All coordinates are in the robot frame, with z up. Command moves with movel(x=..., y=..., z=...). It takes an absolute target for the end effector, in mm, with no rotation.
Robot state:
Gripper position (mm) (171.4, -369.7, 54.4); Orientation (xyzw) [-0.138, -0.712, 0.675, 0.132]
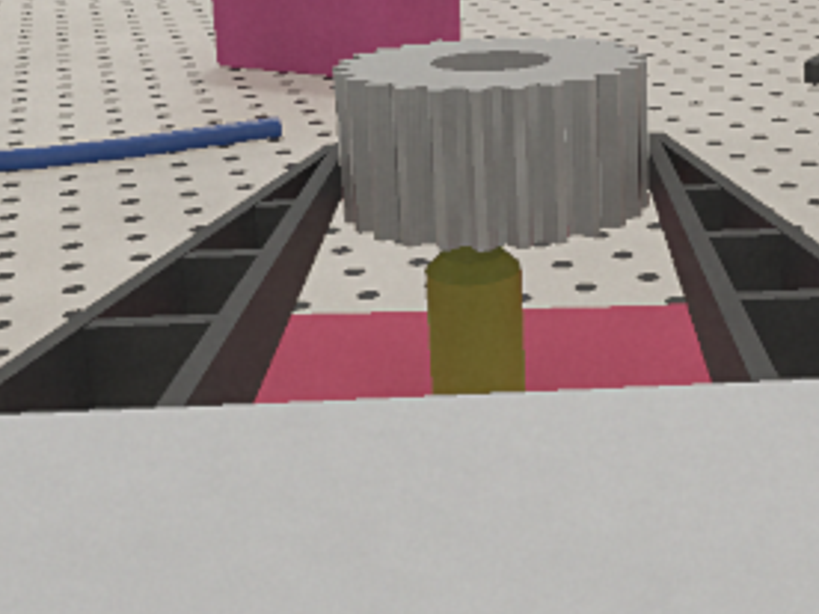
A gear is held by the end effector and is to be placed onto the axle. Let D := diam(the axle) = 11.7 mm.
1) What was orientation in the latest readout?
[-0.138, -0.712, 0.675, 0.132]

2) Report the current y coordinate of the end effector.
-369.7 mm
